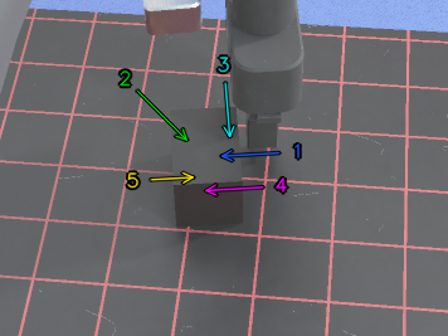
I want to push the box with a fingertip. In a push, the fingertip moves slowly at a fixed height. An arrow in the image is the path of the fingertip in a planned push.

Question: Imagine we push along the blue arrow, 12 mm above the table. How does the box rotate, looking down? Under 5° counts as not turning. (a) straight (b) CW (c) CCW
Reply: c

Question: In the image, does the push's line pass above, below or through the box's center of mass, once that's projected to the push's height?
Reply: Above it

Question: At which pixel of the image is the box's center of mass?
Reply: (206, 166)

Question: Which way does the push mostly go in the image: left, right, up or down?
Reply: left

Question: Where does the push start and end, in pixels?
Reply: From (279, 152) to (222, 156)
